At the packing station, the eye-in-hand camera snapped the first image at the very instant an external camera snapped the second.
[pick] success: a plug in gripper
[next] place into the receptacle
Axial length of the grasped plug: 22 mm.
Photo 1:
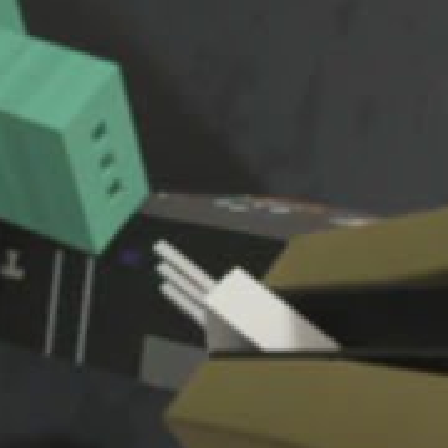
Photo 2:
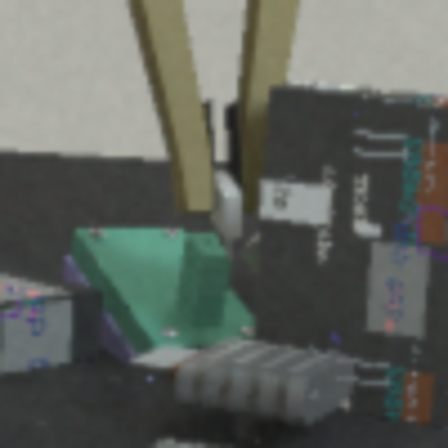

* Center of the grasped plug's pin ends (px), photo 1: (161, 267)
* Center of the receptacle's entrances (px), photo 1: (107, 163)
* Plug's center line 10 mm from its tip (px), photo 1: (239, 330)
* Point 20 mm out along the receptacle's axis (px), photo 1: (306, 234)
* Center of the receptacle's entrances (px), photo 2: (208, 243)
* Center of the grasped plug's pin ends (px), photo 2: (226, 251)
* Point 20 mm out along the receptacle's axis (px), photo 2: (218, 176)
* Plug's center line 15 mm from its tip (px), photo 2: (225, 206)
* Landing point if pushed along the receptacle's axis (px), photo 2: (225, 262)
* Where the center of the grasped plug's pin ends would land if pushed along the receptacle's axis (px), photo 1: (134, 257)

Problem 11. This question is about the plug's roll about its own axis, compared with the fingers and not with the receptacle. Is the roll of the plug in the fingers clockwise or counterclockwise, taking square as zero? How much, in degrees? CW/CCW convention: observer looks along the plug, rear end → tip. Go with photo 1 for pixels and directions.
5 degrees counterclockwise

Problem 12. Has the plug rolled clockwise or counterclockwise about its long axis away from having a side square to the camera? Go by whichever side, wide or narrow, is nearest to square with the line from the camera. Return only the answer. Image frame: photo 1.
Clockwise

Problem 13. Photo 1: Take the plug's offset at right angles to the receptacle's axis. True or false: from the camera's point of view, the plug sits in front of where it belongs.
False

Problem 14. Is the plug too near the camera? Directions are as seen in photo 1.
No

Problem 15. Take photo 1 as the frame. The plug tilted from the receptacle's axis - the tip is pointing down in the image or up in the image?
Up

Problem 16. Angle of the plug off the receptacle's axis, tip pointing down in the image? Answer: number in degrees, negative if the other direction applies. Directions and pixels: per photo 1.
-16

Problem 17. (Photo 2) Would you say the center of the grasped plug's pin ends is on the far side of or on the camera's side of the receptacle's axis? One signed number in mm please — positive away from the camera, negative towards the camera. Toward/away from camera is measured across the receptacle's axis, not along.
-11.8

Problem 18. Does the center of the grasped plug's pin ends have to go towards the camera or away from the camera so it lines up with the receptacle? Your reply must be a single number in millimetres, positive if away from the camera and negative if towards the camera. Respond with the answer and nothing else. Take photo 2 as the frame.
+11.8
